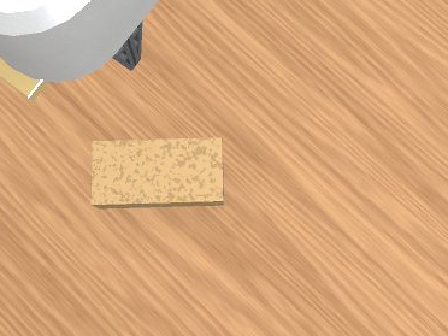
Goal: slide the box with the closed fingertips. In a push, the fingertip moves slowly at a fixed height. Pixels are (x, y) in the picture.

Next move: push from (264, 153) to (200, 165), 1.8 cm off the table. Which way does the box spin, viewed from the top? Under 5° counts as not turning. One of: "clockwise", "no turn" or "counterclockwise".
no turn
